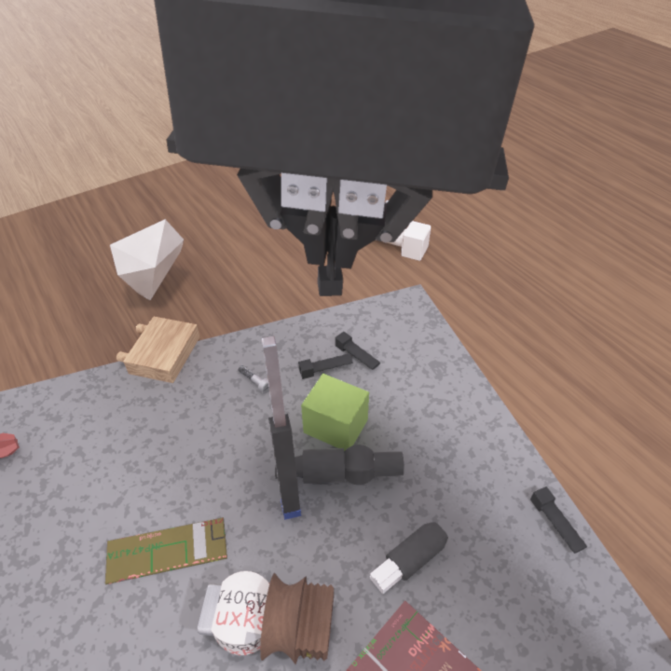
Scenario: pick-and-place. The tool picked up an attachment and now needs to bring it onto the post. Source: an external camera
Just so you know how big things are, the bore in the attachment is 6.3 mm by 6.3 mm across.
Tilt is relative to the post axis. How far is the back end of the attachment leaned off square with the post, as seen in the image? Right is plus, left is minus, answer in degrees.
4°

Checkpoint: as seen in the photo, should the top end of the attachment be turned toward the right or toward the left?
left

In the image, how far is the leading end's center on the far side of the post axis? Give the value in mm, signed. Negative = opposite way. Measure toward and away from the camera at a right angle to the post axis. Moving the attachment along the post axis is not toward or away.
21.1

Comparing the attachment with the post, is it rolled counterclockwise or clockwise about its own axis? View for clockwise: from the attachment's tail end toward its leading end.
Clockwise

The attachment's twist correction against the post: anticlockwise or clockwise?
The twist correction is anticlockwise.

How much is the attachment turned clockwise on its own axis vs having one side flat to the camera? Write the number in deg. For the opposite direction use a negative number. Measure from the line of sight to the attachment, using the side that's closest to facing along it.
-8

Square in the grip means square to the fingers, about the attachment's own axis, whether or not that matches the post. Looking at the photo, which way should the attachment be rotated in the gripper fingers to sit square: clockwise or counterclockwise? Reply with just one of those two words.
clockwise

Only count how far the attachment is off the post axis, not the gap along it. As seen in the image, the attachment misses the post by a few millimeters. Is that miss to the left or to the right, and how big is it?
To the right, 29.1 mm

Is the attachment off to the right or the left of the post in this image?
The right
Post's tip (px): (268,340)
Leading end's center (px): (329,288)
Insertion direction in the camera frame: [0.01, 0.69, 0.73]
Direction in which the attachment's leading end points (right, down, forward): [-0.06, 0.70, 0.71]
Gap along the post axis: 9.6 mm
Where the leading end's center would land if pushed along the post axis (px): (329,304)
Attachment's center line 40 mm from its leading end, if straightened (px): (328,216)
